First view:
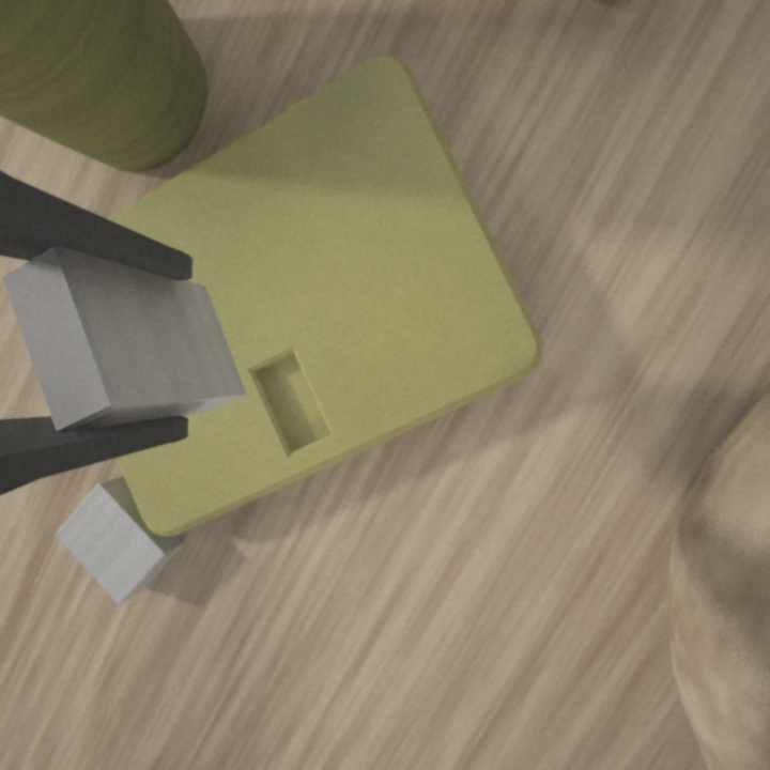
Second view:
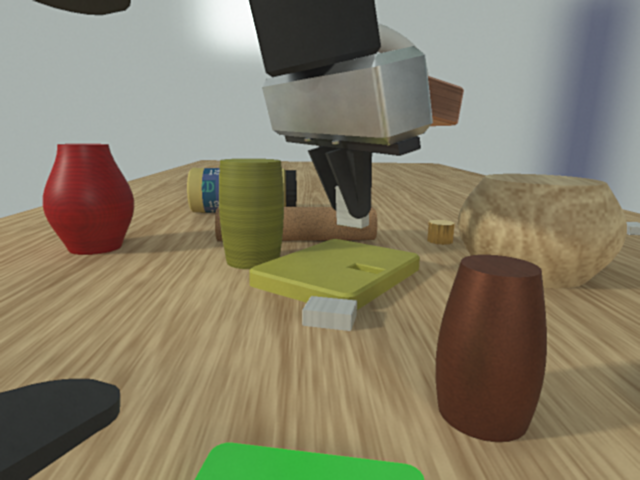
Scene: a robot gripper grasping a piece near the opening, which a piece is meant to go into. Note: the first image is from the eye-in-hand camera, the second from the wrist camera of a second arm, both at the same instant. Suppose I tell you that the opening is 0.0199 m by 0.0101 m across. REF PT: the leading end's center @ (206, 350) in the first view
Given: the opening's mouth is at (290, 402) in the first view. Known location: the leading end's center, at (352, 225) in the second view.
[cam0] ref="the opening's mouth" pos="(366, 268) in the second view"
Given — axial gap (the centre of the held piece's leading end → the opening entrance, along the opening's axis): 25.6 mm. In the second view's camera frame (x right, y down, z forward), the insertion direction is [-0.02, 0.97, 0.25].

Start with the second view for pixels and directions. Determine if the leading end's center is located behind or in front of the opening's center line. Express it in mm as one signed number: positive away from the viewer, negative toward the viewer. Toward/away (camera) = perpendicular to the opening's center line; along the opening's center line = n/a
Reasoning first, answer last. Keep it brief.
The second view: leading end at (352, 225), opening at (366, 268)
The first view: leading end at (206, 350), opening at (290, 402)
Let g be the gap along the axis, d the offset away from the second view's camera, and s the offset to the right in the second view
s ≈ -9.1 mm
In the second view it looks 26.0 mm out along the axis: 0.95 g + 0.31 d + 0.01 s = 26.0
In the first view it looks 11.6 mm out along the axis: 0.36 g - 0.67 d - 0.65 s = 11.6
Solving: g = 25.7 mm, d = 5.3 mm
Answer: 5.3

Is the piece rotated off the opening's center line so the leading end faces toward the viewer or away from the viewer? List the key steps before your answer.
If it were straight, the piece would be seen about 78° from end-on
It's seen about 75° from end-on
Its tail end leans 78 - 75 = 3° toward the viewer, so its leading end points away from the viewer
Answer: away

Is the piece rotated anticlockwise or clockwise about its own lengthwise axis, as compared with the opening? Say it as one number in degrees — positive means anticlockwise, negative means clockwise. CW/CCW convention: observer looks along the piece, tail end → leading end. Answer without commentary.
-3

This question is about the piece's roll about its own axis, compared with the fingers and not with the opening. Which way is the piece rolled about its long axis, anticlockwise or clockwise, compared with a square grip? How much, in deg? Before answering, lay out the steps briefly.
Across its leading end, its midline runs from (341, 223) to (364, 227)
Square in the fingers, that would run from (345, 222) to (360, 228)
So it's rolled about 25° anticlockwise
Answer: anticlockwise, 25°

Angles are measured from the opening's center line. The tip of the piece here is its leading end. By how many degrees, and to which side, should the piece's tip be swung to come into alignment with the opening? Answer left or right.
3 degrees, left

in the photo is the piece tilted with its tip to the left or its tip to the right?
right
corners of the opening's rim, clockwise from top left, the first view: (252, 371), (292, 351), (330, 434), (289, 453)
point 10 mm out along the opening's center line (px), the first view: (272, 405)
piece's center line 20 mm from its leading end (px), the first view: (92, 342)
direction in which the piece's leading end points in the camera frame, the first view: [0.24, -0.04, 0.97]
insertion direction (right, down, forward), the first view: [0.16, -0.02, 0.99]
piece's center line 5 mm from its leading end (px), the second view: (352, 217)
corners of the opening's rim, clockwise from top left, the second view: (347, 267), (356, 263), (384, 269), (376, 273)
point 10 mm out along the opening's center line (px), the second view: (366, 252)
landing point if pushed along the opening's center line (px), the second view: (351, 264)
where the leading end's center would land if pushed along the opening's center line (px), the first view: (272, 357)

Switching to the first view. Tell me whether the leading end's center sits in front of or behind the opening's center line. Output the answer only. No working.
behind

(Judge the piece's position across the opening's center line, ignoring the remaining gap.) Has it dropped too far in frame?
No

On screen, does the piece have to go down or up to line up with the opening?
Down
